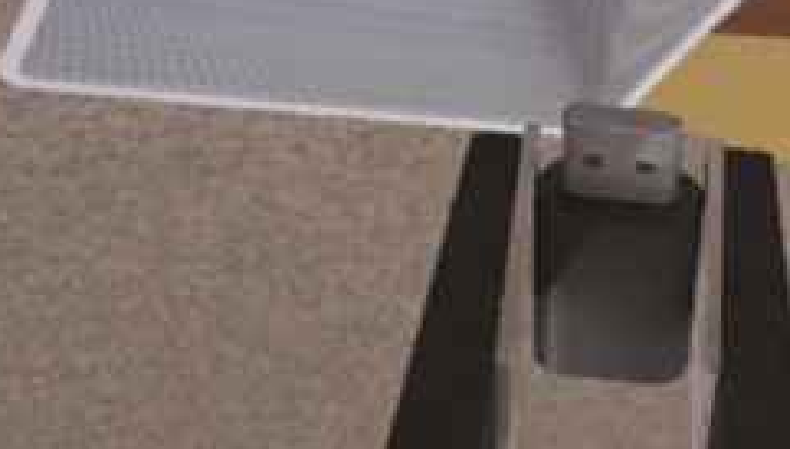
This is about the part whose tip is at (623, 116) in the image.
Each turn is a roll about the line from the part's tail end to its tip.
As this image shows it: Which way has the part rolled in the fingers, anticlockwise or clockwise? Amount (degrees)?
Clockwise, 6.0°
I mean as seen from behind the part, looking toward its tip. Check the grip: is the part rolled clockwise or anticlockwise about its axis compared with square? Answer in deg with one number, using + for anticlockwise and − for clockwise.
6.0
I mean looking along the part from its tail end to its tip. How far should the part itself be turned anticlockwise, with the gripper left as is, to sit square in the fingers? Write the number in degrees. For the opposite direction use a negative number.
-6.0
